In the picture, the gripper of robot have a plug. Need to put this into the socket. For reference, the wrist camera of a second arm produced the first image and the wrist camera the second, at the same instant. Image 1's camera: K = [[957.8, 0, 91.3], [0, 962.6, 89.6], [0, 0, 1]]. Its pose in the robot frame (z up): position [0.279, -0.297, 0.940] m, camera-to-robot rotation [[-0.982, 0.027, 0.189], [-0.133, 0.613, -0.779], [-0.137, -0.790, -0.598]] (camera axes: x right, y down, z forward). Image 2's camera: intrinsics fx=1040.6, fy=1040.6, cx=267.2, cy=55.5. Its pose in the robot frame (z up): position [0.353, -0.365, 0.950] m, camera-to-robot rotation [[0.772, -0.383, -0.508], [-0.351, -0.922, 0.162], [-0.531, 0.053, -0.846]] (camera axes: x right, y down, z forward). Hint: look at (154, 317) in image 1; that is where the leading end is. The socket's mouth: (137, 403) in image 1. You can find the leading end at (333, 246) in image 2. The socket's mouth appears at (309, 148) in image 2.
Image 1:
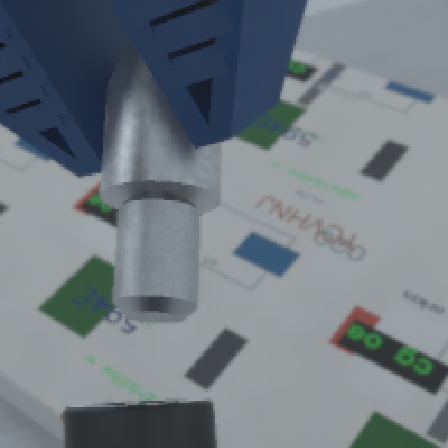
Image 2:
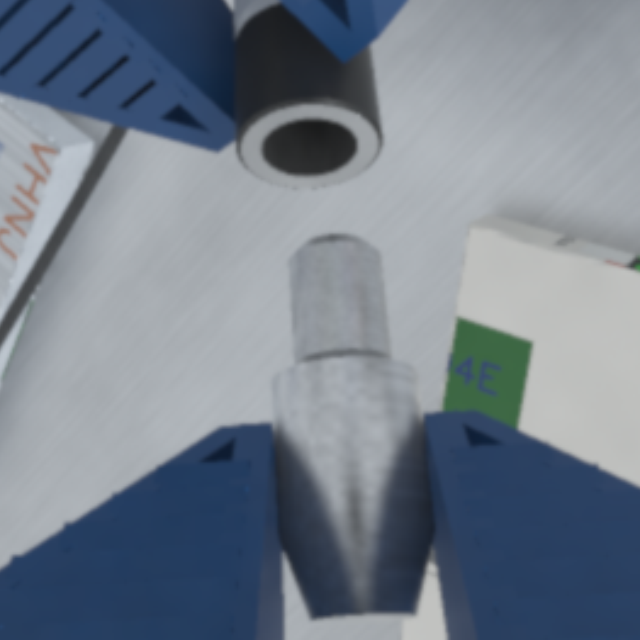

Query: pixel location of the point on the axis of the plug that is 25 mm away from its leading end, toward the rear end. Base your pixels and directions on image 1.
(163, 114)
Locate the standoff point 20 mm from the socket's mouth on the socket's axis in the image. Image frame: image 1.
(126, 215)
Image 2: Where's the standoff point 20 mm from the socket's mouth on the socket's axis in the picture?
(321, 315)
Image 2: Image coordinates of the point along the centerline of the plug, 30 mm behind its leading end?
(358, 554)
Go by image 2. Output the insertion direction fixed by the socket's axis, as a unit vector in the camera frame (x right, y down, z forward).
[-0.03, -0.74, 0.67]
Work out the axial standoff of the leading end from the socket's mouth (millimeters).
9.0 mm
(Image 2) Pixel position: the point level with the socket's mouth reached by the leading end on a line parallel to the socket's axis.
(328, 177)
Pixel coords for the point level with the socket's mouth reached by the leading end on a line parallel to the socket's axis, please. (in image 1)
(160, 400)
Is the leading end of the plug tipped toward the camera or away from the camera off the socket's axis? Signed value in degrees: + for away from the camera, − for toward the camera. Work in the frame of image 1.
-7
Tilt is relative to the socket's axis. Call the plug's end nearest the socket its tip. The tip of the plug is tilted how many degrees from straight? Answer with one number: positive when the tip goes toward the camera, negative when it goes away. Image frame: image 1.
+7°
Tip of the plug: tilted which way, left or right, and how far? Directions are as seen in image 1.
7° to the left
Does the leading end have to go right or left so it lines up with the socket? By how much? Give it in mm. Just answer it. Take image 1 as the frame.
left, 2.5 mm
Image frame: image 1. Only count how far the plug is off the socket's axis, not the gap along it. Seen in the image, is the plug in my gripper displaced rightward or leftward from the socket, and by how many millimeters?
Rightward, 2.5 mm
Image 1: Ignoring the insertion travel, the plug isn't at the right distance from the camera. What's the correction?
Bring it closer to the camera.
